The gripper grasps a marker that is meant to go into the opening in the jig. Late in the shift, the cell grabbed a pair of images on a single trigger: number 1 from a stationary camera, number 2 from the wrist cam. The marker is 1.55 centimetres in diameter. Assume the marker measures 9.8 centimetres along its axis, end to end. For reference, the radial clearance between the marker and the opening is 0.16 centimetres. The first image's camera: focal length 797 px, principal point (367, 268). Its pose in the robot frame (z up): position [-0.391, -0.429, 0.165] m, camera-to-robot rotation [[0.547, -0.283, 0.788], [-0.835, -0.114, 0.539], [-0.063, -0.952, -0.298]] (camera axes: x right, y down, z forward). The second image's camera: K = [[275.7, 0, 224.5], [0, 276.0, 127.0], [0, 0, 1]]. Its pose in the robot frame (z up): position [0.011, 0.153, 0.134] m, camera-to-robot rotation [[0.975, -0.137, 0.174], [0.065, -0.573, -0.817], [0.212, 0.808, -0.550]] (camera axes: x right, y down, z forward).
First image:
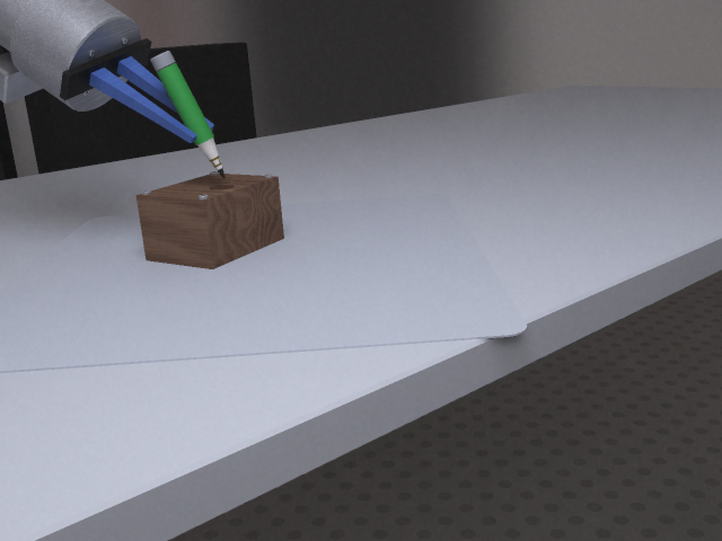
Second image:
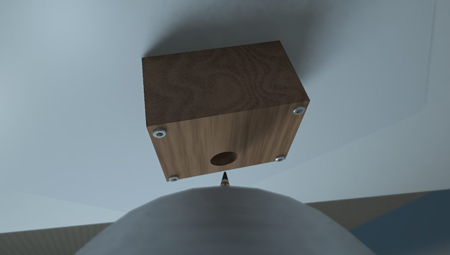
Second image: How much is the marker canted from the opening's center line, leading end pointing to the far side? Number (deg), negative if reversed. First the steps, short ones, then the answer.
Leading end at (224, 172)
10 mm back along its center line: (224, 184)
If it were straight, that would be at (228, 186)
The difference has a component of 1.9 px to the near side
At about 0.6 px/mm, that's 1.9 / 0.6 = 3.2 mm
Its tail end leans asin(3.2 / 10) = 19° that way, so its leading end points to the far side
Final answer: 19

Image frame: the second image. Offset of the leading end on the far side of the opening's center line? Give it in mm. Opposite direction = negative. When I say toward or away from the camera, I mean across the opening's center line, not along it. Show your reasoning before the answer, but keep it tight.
The second image: leading end at (224, 172), opening at (224, 158)
The first image: leading end at (224, 178), opening at (221, 187)
Let g be the gap along the axis, d the offset away from the second image's camera, and s the offset to the right in the second image
s ≈ -1.5 mm
In the second image it looks 8.7 mm out along the axis: 0.89 g + 0.46 d = 8.7
In the first image it looks 2.7 mm across the axis (right is positive): 0.82 d + 0.57 s = 2.7
Solving: g = 7.5 mm, d = 4.3 mm
Final answer: 4.3
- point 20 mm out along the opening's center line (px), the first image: (218, 161)
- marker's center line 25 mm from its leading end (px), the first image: (208, 147)
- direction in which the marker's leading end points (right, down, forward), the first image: [0.42, 0.86, 0.30]
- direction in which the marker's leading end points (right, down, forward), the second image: [0.00, -0.62, 0.78]
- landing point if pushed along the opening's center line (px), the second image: (222, 162)
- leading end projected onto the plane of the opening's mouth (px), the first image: (225, 187)
